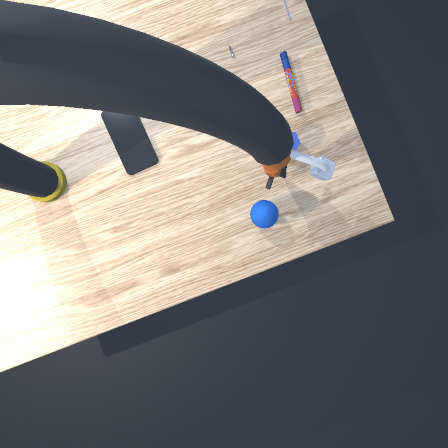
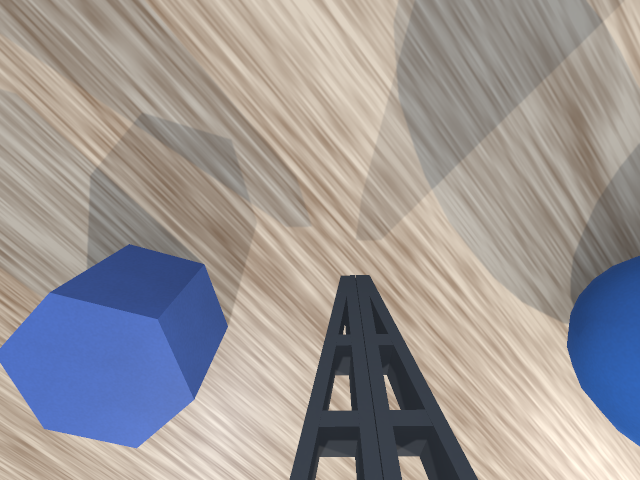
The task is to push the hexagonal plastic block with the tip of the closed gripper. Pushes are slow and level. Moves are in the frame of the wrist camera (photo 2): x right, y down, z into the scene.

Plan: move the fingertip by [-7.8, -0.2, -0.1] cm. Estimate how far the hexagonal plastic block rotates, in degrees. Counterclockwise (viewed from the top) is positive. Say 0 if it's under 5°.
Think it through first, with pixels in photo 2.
The push goes from [354, 288] to [96, 282].
In photo 2, it goes mostly left.
The center of mass is at [132, 337]. Projected to the push's height, it's at [135, 334].
The push's line passes above the center of mass.
Pushing left, above the center of mass, turns it counterclockwise.
Answer: 31

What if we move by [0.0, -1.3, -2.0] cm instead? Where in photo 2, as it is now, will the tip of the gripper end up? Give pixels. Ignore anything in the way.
[361, 246]
